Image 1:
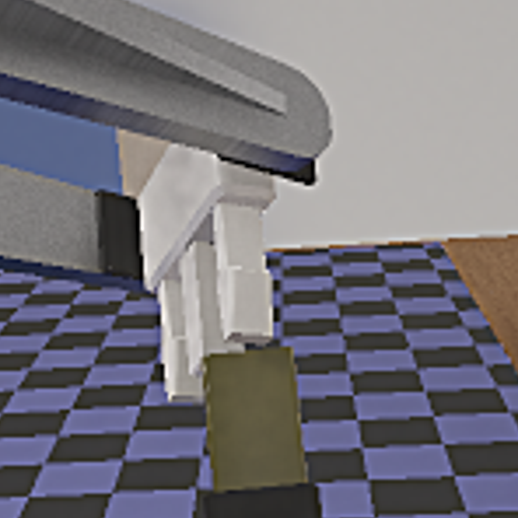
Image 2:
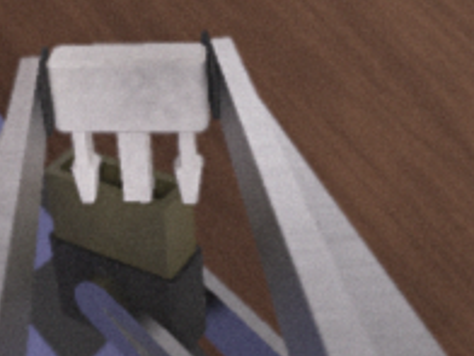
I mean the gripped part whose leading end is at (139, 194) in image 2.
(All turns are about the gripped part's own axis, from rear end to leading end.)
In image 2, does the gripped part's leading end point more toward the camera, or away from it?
away

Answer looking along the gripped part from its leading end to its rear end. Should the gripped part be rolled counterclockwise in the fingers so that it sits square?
no
